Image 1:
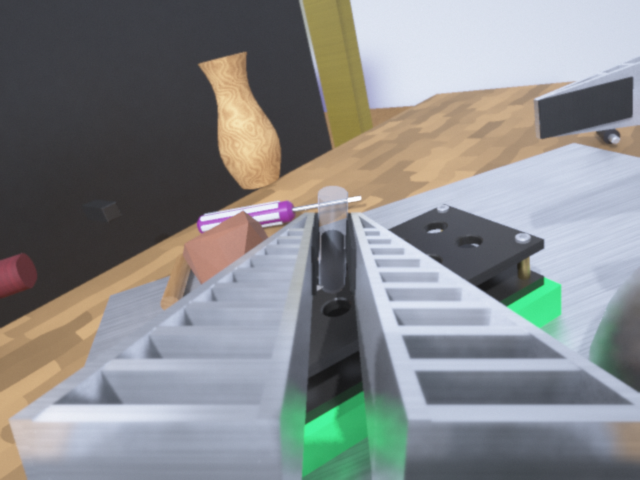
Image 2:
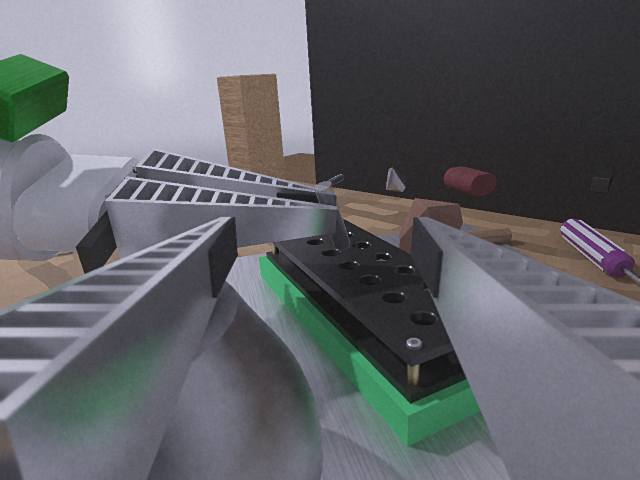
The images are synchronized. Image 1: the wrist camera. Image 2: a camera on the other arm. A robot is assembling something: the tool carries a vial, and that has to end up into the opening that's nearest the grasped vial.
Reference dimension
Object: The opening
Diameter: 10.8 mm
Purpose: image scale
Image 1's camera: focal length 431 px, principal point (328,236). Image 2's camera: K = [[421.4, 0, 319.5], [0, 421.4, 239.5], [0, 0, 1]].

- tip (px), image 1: (332,284)
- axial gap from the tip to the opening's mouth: 11.7 mm
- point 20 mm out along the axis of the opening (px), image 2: (347,231)
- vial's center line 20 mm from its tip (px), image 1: (332,242)

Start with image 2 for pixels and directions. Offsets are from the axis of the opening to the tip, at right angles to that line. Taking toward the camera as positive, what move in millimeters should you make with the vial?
-1.1 mm

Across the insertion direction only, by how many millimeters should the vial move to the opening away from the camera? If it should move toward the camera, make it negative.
+1.1 mm
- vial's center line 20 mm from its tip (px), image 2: (333,217)
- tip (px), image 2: (342,246)
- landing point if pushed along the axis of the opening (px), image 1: (339,311)
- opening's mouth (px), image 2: (348,265)

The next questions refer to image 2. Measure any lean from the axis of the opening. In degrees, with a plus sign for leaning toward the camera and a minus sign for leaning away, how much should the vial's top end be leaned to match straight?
-13°
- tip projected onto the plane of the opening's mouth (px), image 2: (343,266)
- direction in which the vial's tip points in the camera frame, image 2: [0.29, 0.80, 0.53]

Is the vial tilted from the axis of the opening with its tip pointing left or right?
right
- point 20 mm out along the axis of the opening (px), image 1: (324,261)
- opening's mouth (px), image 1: (336,307)

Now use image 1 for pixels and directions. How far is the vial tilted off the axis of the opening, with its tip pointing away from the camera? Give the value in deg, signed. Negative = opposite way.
15

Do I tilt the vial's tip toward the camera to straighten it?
Yes.
